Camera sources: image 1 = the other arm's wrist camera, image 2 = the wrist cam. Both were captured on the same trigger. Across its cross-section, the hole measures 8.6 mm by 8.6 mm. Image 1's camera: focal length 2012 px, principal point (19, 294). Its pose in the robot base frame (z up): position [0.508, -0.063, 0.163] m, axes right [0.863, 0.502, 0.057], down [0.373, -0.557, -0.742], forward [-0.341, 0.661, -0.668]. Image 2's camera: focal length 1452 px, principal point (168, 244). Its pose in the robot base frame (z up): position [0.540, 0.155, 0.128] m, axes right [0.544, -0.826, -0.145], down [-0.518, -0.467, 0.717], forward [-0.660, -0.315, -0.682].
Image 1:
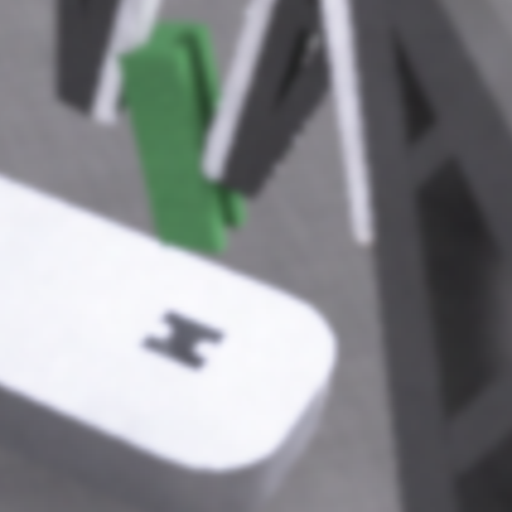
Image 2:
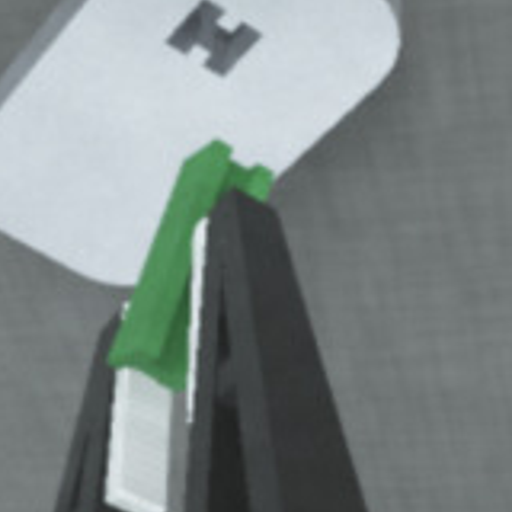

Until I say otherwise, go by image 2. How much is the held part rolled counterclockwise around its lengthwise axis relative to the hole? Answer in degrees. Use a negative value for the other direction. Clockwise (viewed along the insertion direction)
0
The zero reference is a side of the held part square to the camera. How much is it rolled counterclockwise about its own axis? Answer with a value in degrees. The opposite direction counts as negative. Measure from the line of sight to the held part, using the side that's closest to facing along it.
-21
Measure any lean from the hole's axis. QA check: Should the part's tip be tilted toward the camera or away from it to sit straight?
The tip should be tilted 17° away from the camera.
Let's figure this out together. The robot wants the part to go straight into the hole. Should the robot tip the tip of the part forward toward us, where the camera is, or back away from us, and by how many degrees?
Back away from us, 17 degrees.
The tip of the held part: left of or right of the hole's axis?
Right
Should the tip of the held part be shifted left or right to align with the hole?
Left
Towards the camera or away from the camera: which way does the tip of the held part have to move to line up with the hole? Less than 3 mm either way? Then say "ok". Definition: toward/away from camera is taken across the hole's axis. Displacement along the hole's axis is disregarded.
ok
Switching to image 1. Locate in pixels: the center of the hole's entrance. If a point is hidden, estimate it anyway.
(183, 339)
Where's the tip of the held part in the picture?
(203, 233)
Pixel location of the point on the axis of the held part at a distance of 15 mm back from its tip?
(179, 120)
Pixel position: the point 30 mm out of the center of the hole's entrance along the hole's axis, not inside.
(212, 147)
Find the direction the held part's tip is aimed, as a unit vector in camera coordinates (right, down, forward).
[0.23, 0.82, 0.52]
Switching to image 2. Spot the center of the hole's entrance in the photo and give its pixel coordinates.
(213, 38)
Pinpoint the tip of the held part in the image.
(228, 165)
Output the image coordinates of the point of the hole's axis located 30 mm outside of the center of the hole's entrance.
(177, 218)
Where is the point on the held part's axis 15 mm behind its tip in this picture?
(185, 285)
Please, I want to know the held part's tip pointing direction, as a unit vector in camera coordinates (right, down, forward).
[0.32, -0.85, 0.43]
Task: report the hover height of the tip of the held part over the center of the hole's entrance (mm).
20.8
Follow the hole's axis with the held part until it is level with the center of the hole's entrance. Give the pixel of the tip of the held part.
(249, 45)
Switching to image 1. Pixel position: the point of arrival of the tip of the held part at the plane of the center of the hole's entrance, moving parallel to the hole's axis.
(183, 363)
